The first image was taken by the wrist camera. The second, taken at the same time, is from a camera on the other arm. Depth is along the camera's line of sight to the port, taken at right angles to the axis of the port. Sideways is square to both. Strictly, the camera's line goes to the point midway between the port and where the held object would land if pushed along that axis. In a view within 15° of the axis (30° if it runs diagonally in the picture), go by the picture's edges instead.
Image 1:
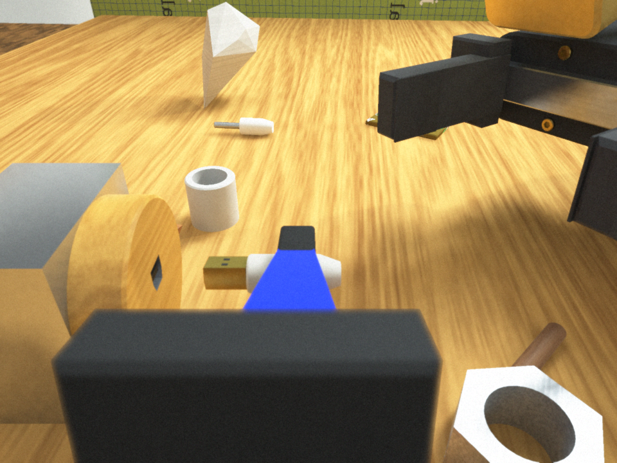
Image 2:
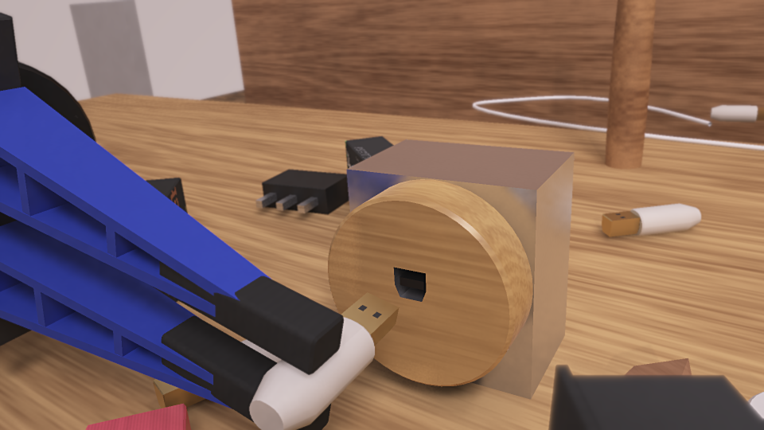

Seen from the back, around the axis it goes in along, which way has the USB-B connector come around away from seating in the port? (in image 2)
Clockwise
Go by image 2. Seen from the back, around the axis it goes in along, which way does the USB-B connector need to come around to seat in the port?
Counterclockwise
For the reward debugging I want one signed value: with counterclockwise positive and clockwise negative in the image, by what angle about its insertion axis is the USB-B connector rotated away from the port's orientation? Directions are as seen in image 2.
-14°
